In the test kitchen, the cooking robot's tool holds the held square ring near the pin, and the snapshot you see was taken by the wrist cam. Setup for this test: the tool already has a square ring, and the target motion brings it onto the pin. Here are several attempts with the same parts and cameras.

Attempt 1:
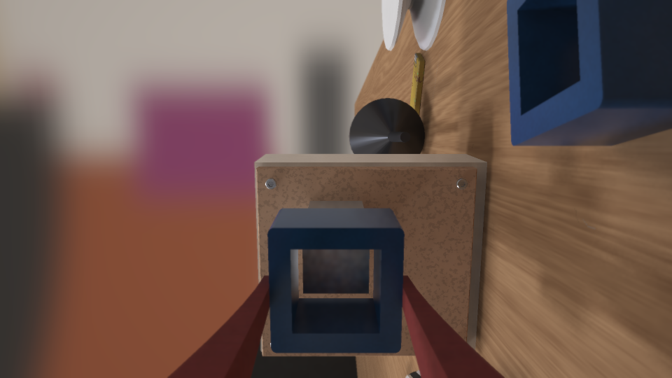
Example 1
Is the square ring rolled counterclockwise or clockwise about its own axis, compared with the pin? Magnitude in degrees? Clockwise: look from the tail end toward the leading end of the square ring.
0°
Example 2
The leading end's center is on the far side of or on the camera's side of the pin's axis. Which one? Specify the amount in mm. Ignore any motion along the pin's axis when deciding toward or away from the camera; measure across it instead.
0.0 mm
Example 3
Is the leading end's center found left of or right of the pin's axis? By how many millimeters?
0.0 mm
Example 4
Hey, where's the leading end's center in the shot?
x=336, y=262
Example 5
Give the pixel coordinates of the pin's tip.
x=336, y=262

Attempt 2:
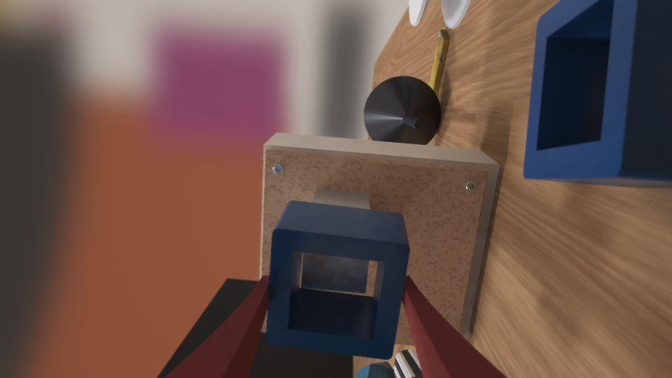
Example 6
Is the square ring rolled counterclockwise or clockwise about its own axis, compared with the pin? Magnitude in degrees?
1° clockwise
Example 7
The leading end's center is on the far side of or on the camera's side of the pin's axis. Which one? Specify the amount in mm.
1.5 mm to the camera's side
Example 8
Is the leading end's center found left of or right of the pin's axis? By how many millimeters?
1.1 mm right
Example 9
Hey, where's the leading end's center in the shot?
x=339, y=259
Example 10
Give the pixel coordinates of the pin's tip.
x=335, y=261

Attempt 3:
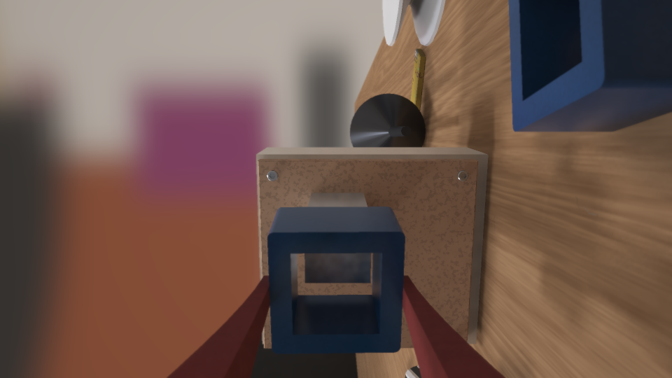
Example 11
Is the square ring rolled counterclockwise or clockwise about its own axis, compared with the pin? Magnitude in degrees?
0°
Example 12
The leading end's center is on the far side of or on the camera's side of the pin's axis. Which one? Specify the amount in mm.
2.1 mm to the far side
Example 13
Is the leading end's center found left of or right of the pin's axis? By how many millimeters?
0.8 mm left
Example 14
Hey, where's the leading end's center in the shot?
x=335, y=260
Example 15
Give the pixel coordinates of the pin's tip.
x=337, y=251

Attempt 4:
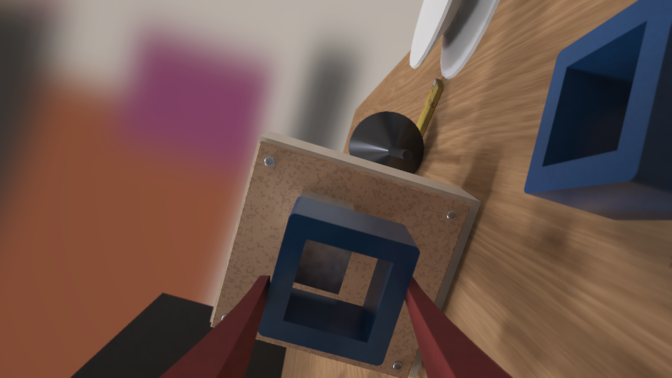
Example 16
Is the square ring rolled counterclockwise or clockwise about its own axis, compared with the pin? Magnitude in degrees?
1° counterclockwise
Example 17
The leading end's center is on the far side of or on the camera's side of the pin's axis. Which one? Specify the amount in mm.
1.7 mm to the far side
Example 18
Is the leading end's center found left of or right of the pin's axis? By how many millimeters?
6.2 mm right
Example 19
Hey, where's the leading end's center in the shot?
x=337, y=262
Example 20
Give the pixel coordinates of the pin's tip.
x=316, y=255

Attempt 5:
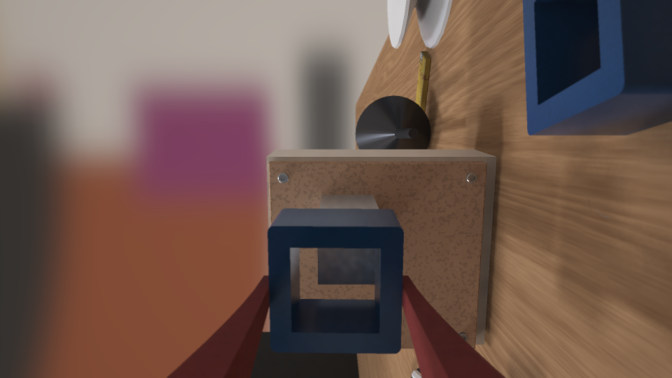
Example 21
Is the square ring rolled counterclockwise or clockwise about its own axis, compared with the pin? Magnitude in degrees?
0°
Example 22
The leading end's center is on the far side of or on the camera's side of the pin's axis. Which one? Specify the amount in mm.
1.9 mm to the far side
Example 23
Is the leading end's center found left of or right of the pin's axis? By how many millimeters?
4.0 mm left
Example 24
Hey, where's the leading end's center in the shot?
x=337, y=263
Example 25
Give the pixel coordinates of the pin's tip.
x=350, y=253
